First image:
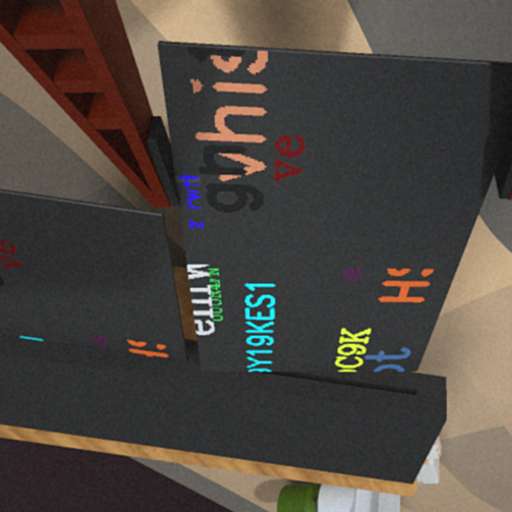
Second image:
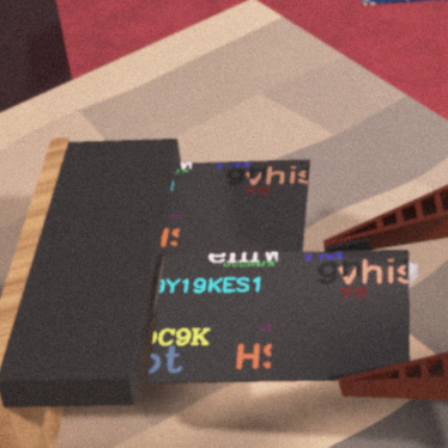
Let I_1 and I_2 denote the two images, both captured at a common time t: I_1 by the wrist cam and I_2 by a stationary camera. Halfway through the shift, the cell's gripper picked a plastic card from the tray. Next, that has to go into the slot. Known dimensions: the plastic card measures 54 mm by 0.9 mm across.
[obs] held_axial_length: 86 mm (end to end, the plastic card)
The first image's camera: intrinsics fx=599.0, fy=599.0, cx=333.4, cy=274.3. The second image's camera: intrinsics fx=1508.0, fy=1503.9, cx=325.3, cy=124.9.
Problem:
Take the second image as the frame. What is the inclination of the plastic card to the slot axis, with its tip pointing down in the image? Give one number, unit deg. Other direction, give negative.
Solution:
0
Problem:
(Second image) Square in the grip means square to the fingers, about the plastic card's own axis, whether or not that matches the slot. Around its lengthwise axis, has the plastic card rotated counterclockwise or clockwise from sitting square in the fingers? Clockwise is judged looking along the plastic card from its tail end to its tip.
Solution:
Counterclockwise
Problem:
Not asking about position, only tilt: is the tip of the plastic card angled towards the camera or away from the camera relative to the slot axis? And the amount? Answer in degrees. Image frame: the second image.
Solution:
0°
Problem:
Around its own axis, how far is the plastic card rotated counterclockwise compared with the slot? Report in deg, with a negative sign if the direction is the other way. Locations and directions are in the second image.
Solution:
+10
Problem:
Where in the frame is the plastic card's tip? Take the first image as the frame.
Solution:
(311, 370)
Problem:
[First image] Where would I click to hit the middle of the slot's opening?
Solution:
(310, 377)
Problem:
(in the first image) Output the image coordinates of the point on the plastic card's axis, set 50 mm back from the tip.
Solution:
(329, 231)
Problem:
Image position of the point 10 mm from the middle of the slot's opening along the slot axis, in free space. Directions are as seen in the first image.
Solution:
(313, 356)
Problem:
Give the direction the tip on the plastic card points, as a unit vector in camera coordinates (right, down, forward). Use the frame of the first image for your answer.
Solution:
[-0.10, 0.64, 0.76]
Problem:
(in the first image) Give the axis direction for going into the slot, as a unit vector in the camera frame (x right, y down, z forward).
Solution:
[-0.10, 0.64, 0.76]
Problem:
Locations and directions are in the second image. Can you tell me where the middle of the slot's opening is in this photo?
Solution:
(146, 317)
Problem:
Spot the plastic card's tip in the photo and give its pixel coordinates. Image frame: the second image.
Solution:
(156, 316)
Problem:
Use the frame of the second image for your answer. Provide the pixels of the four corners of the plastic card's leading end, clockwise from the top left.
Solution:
(163, 257), (164, 259), (147, 380), (147, 378)
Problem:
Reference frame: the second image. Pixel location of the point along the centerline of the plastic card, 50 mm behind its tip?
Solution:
(302, 314)
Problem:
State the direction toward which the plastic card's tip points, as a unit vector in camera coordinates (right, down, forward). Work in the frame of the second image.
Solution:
[-1.00, 0.03, 0.07]
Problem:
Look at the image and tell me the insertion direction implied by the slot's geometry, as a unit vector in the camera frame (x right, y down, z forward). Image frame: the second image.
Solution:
[-1.00, 0.03, 0.07]
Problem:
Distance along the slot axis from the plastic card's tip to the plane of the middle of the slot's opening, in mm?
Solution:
3.3 mm
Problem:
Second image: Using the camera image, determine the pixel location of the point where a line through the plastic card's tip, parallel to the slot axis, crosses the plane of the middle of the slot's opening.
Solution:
(146, 317)
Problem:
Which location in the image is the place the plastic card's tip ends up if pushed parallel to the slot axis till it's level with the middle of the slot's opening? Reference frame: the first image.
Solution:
(310, 377)
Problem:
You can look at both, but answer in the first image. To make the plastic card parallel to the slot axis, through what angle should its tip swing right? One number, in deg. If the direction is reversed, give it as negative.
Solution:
0
